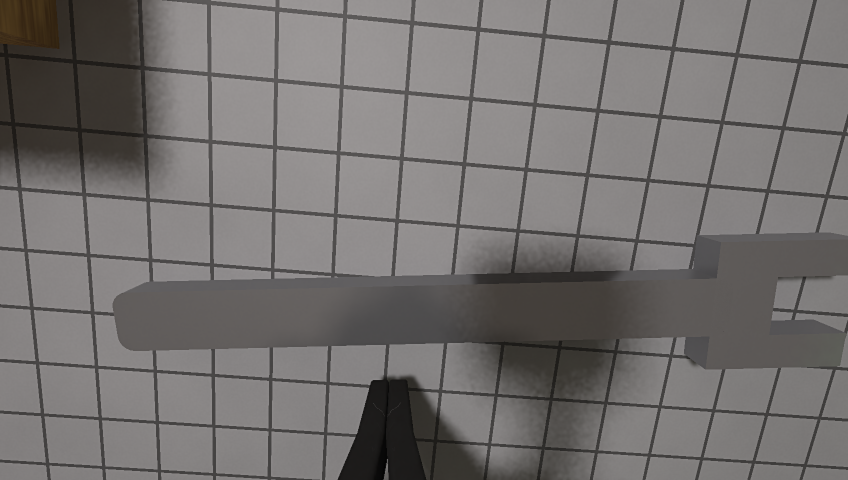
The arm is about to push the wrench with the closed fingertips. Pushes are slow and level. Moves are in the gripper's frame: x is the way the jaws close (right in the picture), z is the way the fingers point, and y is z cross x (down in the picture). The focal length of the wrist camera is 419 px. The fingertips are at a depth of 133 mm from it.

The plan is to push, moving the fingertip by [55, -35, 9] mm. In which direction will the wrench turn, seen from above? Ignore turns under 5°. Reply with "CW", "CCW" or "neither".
neither

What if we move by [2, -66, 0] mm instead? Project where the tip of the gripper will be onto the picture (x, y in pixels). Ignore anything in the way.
[385, 201]

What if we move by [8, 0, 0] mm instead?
[416, 394]

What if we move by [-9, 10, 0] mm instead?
[362, 420]
